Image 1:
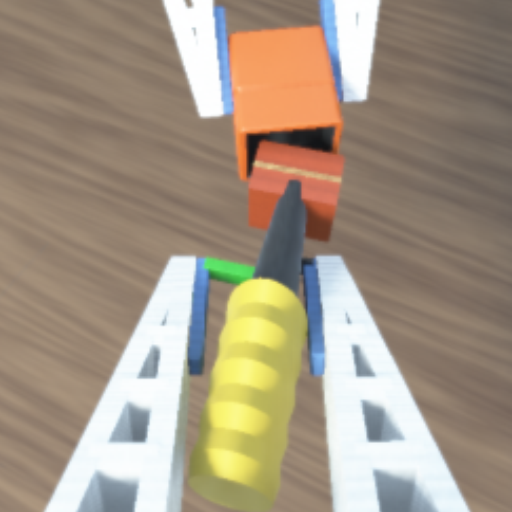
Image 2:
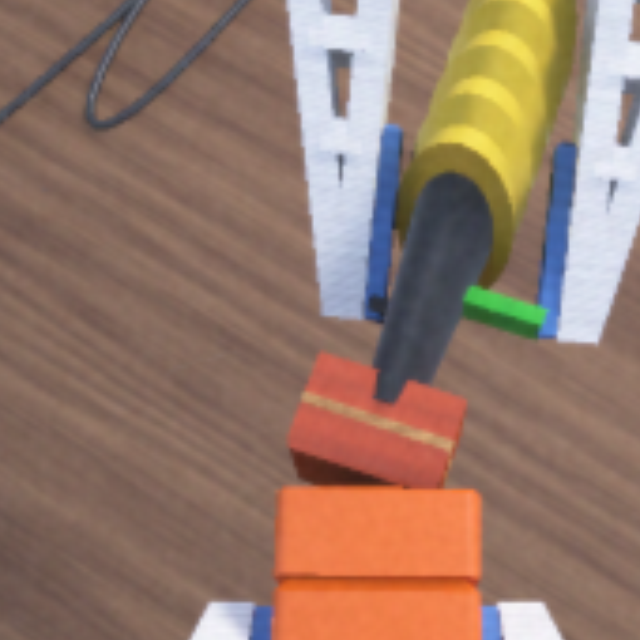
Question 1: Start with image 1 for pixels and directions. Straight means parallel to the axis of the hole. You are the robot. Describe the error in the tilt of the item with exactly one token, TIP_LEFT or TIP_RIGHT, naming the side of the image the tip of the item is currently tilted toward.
TIP_RIGHT
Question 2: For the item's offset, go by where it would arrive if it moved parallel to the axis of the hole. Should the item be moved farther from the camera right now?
No
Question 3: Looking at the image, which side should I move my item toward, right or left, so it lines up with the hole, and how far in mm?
Left, 1.6 mm
